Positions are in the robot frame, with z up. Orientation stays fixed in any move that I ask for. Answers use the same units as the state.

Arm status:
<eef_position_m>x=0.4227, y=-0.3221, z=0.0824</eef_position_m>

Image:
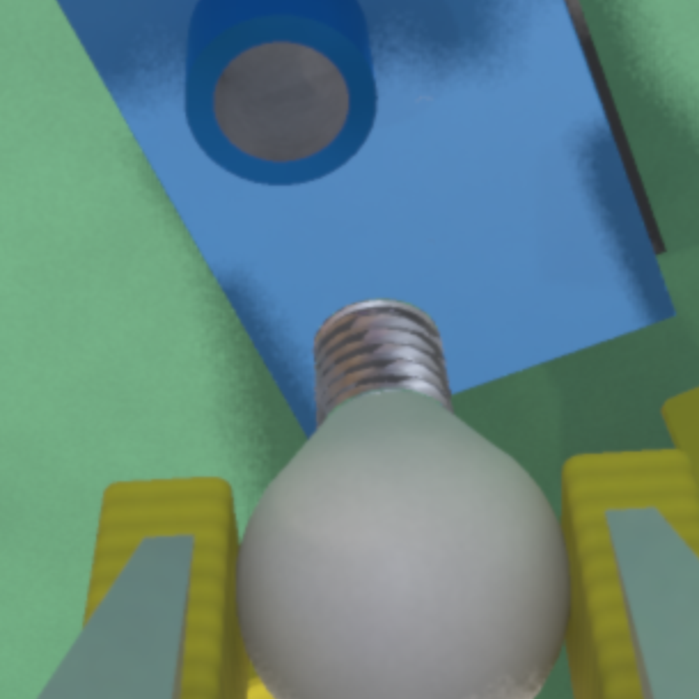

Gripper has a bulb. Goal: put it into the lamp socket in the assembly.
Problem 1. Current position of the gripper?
x=0.4227, y=-0.3221, z=0.0824

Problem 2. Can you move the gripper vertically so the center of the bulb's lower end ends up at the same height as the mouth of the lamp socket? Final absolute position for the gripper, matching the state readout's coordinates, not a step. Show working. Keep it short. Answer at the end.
Now at x=0.4227, y=-0.3221, z=0.0824
Move by x=0.0000, y=0.0000, z=-0.0229
x: 0.4227 + 0.0000 = 0.4227
y: -0.3221 + 0.0000 = -0.3221
z: 0.0824 - 0.0229 = 0.0595
=> x=0.4227, y=-0.3221, z=0.0595
